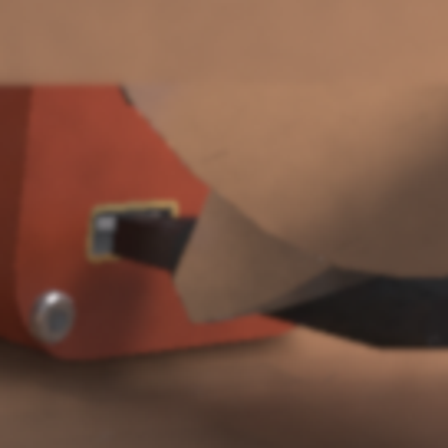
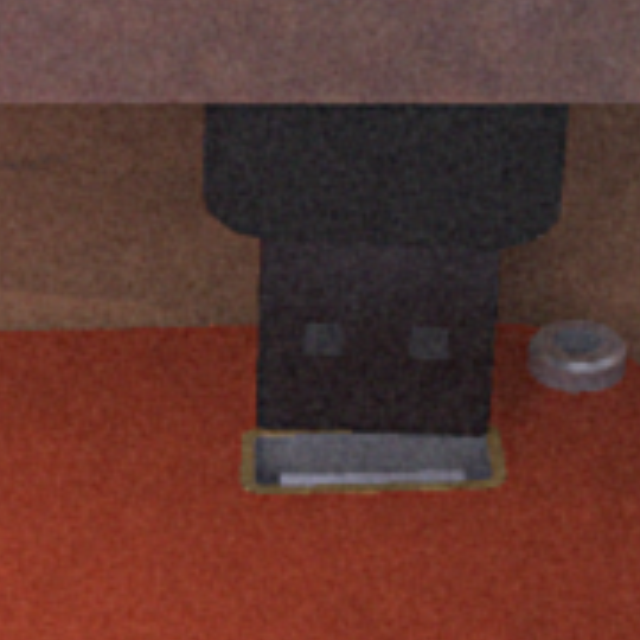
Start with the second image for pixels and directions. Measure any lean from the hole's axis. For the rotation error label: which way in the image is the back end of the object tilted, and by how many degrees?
Right, 2.4°
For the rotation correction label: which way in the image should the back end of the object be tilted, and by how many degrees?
Left, 2.4°
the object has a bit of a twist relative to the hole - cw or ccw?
cw
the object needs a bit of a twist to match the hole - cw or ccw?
ccw
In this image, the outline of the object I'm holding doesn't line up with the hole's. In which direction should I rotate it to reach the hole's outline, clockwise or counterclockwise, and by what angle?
Counterclockwise, 2.6°.
